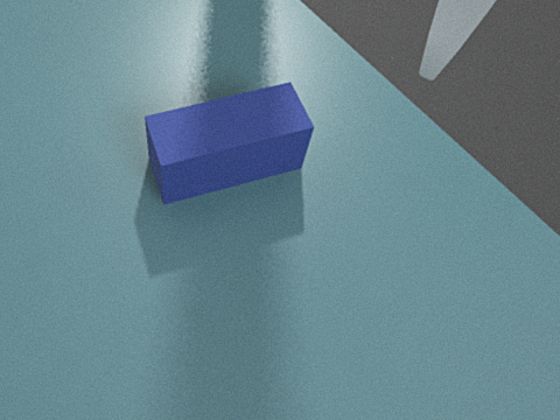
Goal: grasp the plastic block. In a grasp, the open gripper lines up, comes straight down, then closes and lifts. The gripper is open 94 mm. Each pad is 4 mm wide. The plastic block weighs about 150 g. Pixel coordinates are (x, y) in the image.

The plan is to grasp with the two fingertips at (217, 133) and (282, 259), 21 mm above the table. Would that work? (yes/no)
no
